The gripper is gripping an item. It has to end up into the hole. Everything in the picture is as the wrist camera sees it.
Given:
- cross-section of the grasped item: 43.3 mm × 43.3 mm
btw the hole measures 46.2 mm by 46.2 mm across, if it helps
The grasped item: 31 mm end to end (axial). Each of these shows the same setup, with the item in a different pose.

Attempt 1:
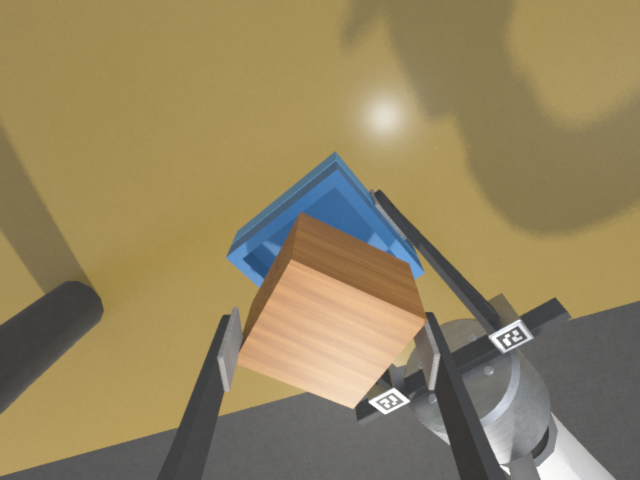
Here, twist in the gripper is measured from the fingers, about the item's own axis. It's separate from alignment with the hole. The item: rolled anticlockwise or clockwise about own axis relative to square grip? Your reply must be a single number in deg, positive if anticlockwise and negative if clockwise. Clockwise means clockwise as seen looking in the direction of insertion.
-28

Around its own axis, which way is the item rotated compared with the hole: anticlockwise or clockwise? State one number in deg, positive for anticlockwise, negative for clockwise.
23

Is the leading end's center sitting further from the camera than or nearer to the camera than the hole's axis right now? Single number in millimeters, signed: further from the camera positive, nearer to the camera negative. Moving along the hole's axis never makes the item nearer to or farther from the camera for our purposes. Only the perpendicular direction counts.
2.6

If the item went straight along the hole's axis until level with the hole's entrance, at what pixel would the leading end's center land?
(327, 271)

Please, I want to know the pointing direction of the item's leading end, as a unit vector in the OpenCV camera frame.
[0.04, -0.47, 0.88]

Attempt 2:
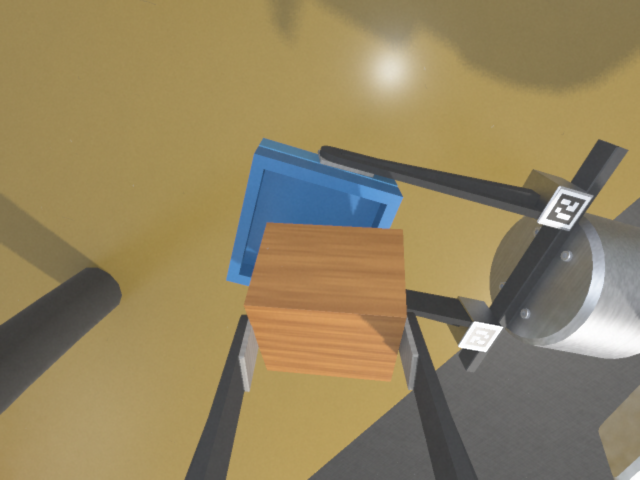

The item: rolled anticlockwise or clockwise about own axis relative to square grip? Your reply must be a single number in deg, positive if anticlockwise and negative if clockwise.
1

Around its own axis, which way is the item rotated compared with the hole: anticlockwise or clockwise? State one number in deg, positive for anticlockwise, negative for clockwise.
18

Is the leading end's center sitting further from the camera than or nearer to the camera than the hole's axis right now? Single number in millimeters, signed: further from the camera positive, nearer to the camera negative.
3.4

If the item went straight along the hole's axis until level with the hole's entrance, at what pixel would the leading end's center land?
(333, 249)

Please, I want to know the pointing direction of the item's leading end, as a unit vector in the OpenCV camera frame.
[0.11, -0.75, 0.65]

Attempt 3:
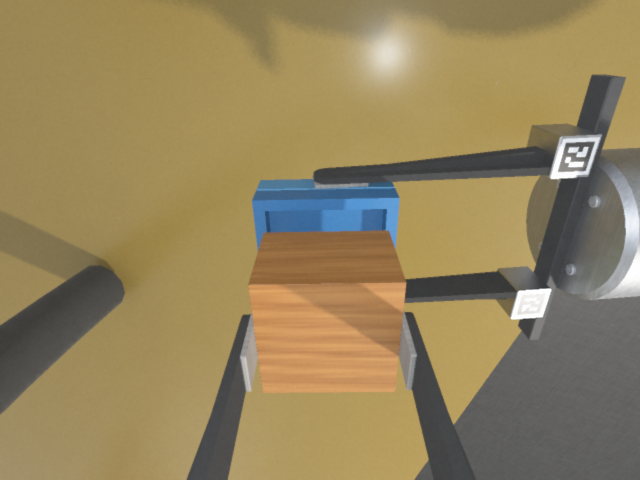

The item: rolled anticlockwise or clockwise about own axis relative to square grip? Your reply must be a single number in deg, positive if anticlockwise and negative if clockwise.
0

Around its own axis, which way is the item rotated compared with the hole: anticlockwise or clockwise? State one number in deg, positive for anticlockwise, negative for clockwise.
0

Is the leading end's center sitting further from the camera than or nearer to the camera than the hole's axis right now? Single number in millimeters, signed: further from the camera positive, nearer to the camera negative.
0.0

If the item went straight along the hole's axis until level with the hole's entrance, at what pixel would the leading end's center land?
(326, 262)

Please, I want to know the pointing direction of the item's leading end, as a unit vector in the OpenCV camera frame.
[0.01, -0.48, 0.88]

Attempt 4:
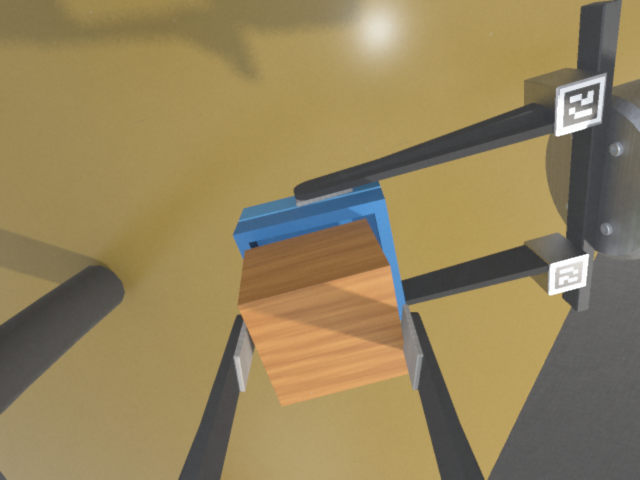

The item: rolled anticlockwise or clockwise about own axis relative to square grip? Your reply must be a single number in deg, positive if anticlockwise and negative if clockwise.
12

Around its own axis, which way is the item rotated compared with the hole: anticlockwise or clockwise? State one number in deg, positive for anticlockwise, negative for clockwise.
-1

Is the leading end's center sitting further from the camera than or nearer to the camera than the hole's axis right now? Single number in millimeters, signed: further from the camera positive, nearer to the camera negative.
-0.8

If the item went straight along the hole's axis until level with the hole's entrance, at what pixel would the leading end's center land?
(319, 278)

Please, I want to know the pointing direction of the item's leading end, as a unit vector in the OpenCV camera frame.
[-0.11, -0.46, 0.88]

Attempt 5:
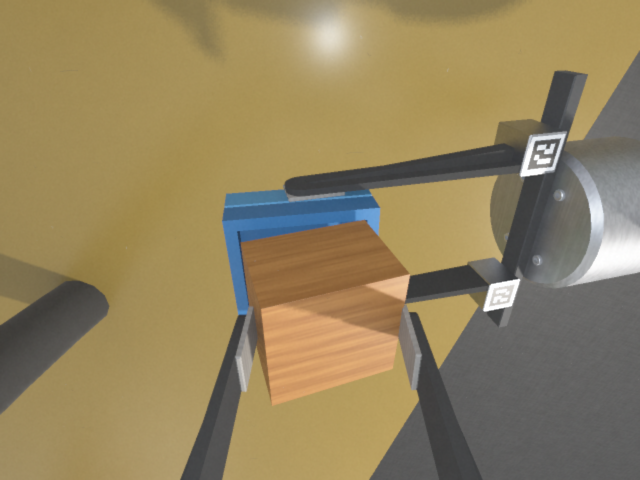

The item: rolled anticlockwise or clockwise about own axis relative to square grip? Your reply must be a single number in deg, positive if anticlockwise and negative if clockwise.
-2

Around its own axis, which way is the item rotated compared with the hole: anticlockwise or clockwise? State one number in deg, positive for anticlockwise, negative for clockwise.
-1

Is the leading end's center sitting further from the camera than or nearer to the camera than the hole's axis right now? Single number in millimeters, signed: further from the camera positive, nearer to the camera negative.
-3.4

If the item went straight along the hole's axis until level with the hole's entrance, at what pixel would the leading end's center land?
(304, 270)

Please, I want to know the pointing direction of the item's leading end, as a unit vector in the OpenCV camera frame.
[-0.33, -0.54, 0.77]
